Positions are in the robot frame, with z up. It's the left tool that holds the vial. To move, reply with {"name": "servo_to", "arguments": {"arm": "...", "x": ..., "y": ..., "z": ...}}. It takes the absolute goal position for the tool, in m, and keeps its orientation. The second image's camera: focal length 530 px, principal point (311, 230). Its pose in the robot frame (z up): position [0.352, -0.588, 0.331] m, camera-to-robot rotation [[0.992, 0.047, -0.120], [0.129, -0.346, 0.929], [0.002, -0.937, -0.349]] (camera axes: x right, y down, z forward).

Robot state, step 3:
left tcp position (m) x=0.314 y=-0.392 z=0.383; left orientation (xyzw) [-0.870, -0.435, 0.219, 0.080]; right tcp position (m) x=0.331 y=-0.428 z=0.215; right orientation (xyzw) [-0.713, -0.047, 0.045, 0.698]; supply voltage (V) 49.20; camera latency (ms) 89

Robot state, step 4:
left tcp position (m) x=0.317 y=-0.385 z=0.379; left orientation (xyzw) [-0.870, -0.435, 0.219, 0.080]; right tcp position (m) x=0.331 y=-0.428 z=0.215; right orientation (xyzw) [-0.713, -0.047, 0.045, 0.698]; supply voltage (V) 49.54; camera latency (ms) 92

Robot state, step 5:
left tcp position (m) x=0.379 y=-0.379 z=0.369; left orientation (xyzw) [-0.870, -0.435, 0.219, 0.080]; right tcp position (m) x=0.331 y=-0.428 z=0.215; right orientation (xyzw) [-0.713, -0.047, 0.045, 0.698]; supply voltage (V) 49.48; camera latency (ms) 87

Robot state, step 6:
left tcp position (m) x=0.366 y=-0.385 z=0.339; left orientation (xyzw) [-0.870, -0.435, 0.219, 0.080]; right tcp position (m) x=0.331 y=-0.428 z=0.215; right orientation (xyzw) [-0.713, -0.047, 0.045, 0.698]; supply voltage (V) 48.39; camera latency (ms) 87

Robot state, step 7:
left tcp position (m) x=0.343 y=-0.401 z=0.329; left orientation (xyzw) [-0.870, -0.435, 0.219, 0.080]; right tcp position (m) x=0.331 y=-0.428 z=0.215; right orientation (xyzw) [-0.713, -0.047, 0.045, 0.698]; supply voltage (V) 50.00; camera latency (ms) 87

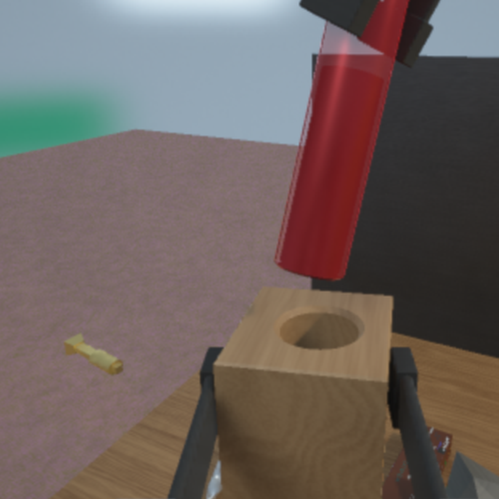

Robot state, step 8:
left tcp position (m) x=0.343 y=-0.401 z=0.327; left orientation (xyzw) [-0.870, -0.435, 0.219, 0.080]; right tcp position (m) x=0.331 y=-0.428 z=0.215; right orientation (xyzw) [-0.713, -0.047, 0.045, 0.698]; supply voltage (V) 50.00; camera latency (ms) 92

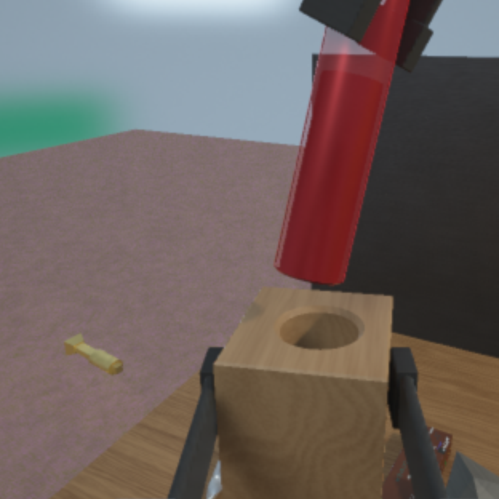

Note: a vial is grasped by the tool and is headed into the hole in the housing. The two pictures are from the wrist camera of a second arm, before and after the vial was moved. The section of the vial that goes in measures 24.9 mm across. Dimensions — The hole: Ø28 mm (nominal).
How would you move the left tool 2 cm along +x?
{"name": "servo_to", "arguments": {"arm": "left", "x": 0.363, "y": -0.401, "z": 0.327}}
